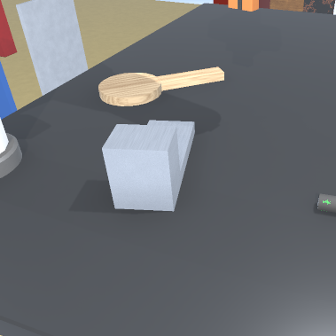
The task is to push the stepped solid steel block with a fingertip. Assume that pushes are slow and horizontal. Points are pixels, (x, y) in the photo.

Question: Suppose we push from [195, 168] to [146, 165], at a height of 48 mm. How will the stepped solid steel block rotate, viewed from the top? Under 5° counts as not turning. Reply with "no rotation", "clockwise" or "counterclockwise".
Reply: clockwise
